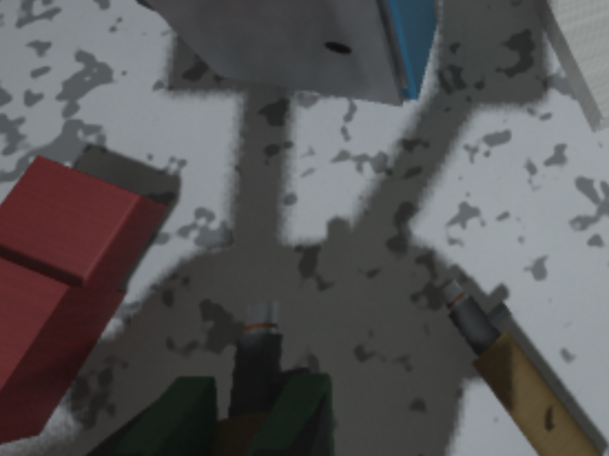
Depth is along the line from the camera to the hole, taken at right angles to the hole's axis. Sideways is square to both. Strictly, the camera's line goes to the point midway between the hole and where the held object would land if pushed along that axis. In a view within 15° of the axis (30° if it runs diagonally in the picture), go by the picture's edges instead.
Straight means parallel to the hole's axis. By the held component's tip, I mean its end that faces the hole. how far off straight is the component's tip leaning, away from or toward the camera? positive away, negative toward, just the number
+15.1°
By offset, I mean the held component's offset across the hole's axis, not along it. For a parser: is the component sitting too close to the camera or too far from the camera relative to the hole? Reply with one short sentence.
It is too close to the camera.
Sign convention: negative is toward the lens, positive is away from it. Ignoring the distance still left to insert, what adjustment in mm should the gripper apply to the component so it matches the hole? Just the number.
4.7
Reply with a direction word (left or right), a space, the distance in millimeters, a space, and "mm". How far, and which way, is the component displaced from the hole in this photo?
right 1.4 mm
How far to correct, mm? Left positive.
1.4 mm
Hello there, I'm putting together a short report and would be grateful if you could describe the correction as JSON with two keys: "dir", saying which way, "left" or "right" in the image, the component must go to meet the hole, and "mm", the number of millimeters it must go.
{"dir": "left", "mm": 1.4}
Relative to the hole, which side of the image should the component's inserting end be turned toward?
Right
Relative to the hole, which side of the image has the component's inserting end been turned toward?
Left
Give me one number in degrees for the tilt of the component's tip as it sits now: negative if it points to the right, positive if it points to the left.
+12.0°
